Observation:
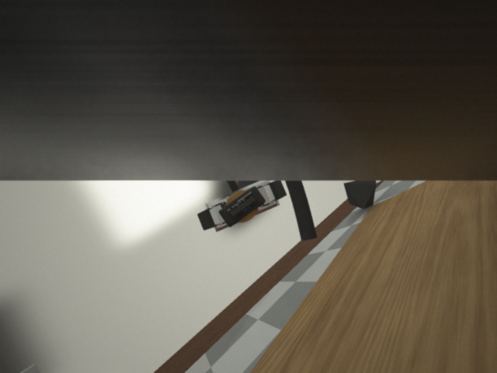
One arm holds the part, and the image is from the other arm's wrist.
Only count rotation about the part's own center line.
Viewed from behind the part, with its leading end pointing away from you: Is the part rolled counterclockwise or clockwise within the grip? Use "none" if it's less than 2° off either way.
clockwise
